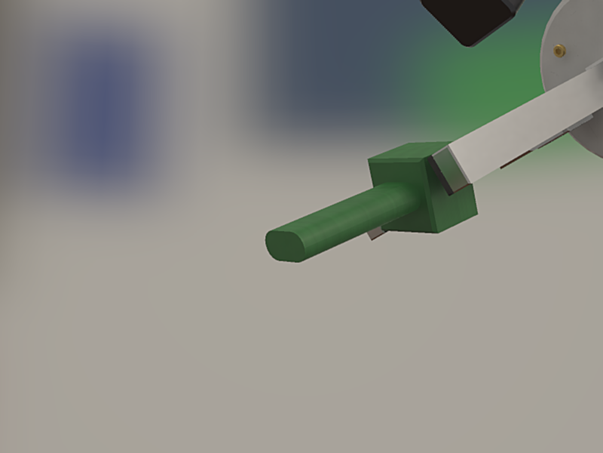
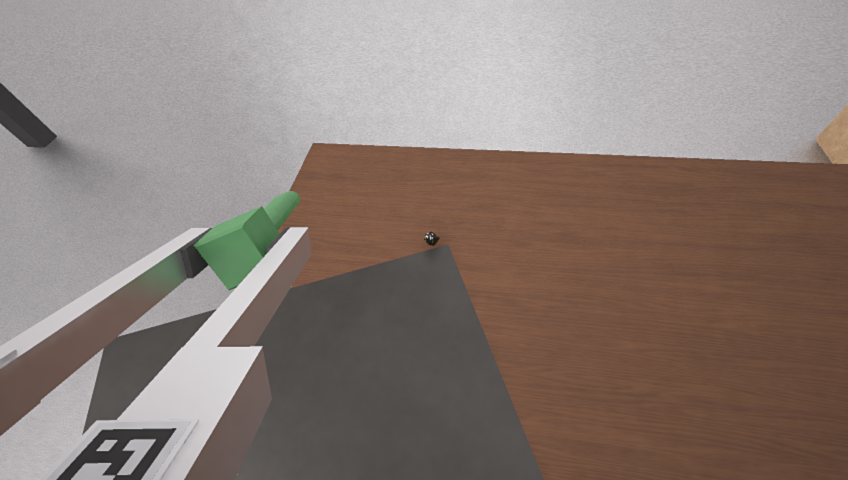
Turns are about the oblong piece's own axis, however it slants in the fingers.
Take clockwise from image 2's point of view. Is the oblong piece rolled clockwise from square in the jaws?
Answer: no
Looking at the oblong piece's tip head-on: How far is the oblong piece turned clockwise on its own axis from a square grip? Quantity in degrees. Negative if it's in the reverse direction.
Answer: 23
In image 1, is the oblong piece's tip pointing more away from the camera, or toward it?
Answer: toward
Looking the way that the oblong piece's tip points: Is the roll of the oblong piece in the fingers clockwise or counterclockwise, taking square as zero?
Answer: counterclockwise
